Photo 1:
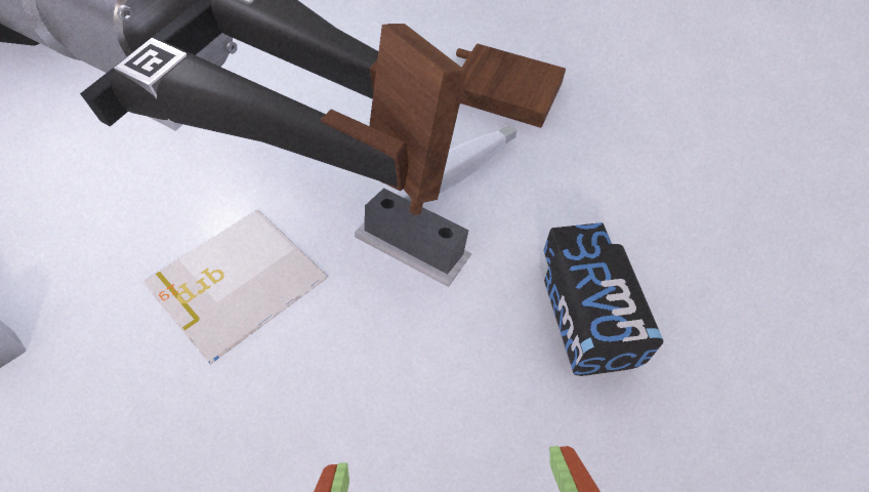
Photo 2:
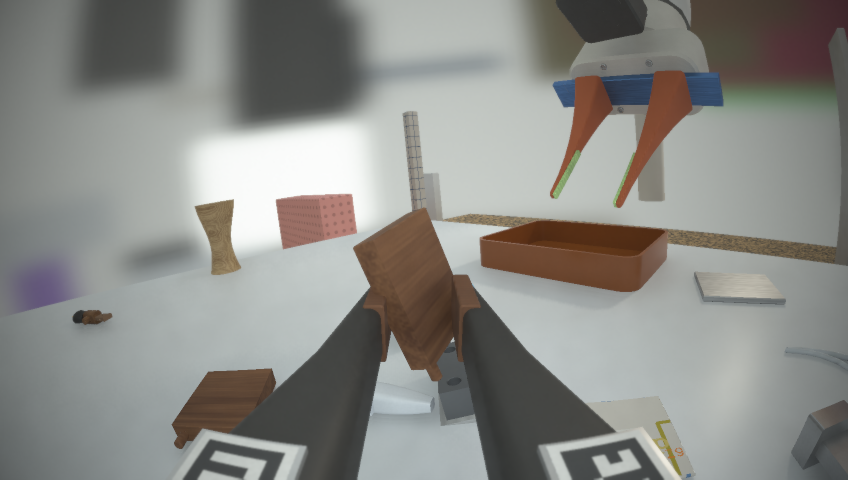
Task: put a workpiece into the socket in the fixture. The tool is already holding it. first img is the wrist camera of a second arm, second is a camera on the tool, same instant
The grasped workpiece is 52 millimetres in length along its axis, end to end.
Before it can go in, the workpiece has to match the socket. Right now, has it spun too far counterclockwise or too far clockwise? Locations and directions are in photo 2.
clockwise

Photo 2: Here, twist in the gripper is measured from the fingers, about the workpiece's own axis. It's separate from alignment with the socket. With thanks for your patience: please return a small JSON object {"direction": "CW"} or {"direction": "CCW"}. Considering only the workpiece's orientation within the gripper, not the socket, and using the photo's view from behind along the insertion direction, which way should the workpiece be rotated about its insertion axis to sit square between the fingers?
{"direction": "CCW"}

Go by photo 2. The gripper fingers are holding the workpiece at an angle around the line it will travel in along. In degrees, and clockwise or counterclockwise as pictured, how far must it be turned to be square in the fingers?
28 degrees, counterclockwise

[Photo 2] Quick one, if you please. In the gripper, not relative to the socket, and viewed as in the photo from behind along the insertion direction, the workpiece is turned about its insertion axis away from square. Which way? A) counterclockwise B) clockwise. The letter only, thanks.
B

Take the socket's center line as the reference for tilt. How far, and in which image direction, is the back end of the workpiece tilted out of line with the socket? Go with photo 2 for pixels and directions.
8° to the left

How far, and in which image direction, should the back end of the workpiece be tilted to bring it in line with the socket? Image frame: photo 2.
8° to the right

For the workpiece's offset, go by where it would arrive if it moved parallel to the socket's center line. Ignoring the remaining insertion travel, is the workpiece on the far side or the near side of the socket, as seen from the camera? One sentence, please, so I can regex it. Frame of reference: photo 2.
It is on the near side.

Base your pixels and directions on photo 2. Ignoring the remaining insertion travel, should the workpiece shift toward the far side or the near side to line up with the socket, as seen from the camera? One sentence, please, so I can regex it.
It should shift toward the far side.
